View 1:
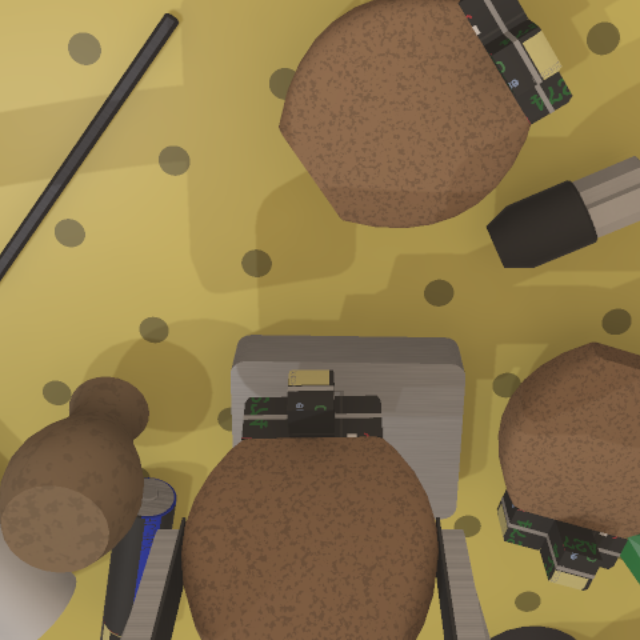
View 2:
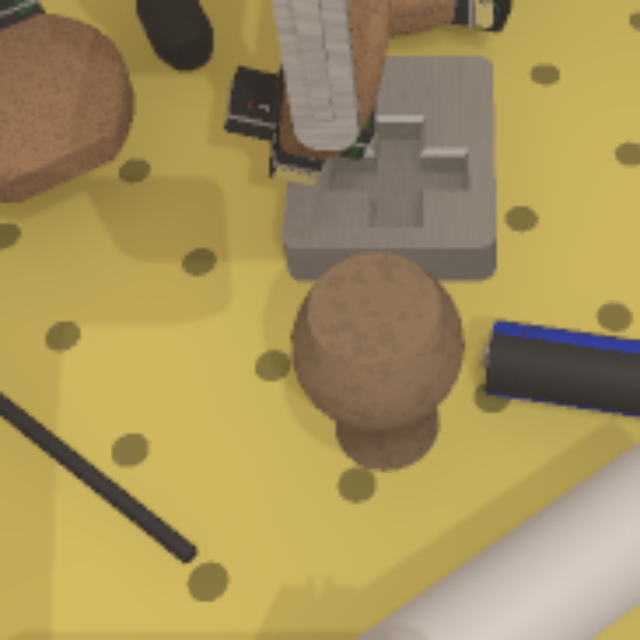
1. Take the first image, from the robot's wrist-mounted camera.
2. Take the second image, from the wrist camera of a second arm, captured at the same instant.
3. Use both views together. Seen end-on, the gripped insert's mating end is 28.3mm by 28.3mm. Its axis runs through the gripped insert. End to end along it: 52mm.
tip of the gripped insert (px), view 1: [313, 408]
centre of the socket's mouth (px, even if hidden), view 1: [319, 446]
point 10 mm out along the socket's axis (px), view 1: [317, 474]
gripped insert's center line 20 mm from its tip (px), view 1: [311, 497]
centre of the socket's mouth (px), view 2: [396, 169]
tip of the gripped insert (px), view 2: [294, 130]
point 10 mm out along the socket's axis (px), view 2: [394, 138]
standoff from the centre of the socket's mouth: 14 mm
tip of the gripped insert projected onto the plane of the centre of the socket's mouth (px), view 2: [301, 173]
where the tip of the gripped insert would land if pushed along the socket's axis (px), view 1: [316, 372]
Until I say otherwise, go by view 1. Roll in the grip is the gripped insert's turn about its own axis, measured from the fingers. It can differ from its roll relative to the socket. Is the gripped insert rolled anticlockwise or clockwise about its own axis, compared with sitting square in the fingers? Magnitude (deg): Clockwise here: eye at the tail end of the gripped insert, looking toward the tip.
0.5° anticlockwise
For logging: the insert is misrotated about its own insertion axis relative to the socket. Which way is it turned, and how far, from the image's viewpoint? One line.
counterclockwise 1.5 degrees
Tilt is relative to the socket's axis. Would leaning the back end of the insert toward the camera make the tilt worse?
No
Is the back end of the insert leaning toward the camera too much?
No
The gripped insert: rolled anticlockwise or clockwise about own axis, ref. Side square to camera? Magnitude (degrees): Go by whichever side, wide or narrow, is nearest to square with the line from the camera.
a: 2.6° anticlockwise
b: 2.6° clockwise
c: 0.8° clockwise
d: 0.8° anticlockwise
a
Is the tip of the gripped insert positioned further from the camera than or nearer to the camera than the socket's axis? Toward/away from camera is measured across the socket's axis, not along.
nearer
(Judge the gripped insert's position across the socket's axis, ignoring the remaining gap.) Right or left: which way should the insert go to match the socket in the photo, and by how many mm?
Right, 2 mm
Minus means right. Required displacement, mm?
-2 mm
